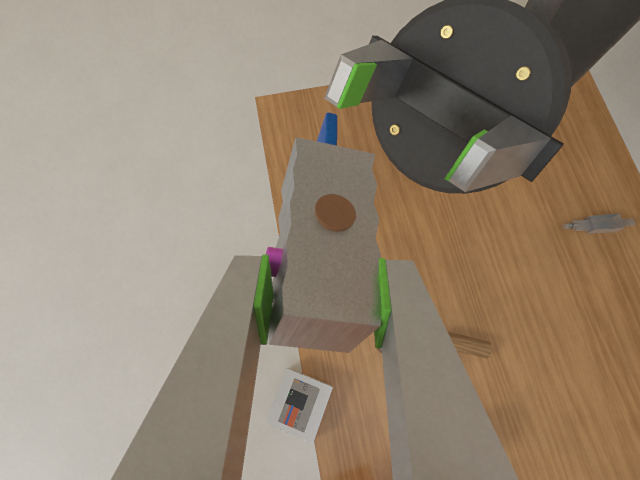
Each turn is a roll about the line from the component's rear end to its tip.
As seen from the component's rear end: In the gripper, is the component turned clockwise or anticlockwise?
Clockwise
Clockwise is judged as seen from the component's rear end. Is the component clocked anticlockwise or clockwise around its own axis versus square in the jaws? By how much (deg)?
Clockwise, 14 degrees
